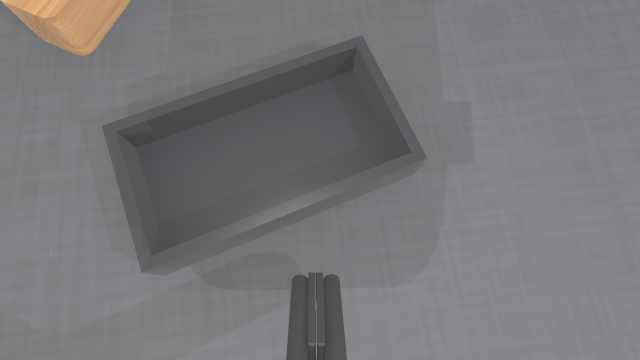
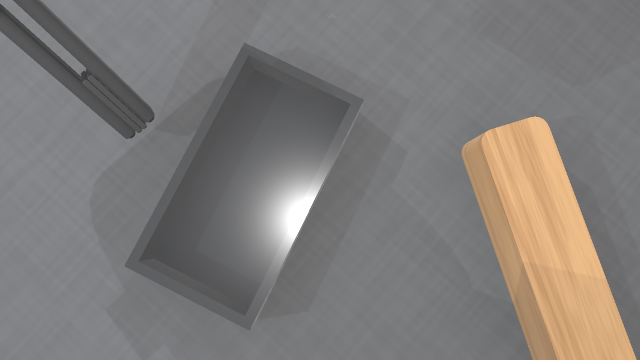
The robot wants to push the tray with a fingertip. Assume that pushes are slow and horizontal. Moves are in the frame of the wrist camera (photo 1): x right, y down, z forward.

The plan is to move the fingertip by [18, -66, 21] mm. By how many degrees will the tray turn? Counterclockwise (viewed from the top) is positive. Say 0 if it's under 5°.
33
